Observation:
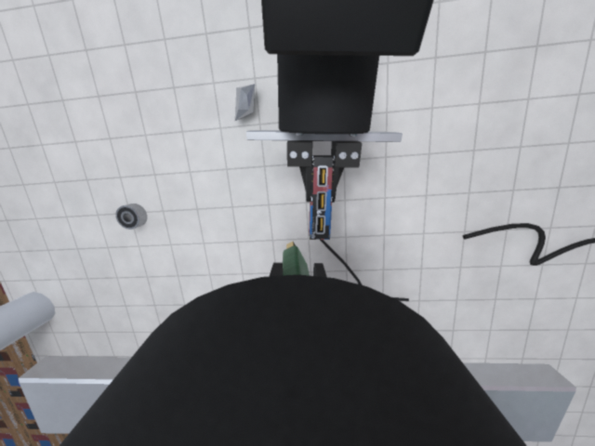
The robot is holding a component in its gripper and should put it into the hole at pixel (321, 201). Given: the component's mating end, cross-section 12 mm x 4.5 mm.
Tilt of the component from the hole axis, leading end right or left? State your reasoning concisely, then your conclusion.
Leading end at (294, 251)
20 mm back along its center line: (295, 265)
If it were straight, that would be at (293, 266)
The difference has a component of 2.2 px right
At about 1.99 px/mm, that's 2.2 / 1.99 = 1.1 mm
Its back end leans asin(1.1 / 20) = 3° that way, so its leading end points left
Answer: left

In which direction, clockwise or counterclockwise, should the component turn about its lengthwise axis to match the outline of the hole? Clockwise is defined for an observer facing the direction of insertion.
clockwise

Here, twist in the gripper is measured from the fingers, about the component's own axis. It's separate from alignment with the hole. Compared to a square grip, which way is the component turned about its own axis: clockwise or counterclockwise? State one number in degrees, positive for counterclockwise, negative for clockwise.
28

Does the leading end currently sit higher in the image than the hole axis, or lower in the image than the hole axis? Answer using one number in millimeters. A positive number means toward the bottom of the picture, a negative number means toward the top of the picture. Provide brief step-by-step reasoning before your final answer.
Leading end at (294, 251), hole at (321, 201)
Gap along the axis ≈ 41.5 mm
Pushed straight in, it lands at (295, 229)
Its miss has a component of 28.3 px toward the bottom of the picture
Scale that way ≈ 1.3 px/mm
Offset = 28.3 / 1.3 = 21.8 mm
Answer: 21.8

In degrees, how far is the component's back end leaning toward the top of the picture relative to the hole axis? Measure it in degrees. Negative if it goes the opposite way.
2
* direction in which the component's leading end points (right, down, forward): [-0.05, -0.24, 0.97]
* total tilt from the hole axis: 4 deg
